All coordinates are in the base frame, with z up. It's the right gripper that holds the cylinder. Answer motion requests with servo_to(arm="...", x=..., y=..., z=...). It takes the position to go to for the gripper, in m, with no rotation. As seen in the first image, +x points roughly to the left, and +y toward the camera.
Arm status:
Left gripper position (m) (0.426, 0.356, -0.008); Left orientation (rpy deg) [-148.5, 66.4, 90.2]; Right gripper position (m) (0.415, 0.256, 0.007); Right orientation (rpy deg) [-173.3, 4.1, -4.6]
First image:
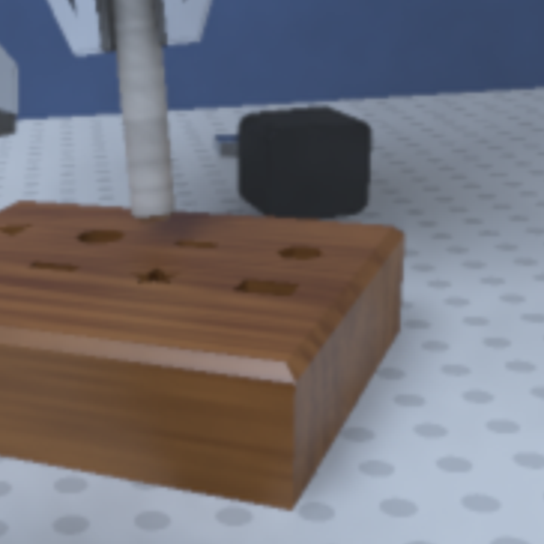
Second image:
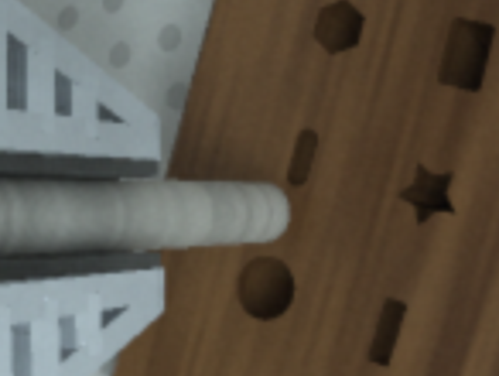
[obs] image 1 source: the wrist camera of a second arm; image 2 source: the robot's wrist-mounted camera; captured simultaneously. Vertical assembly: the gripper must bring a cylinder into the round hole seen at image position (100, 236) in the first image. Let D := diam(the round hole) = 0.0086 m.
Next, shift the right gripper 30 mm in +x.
servo_to(arm="right", x=0.445, y=0.256, z=0.007)
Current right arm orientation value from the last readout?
[-173.3, 4.1, -4.6]
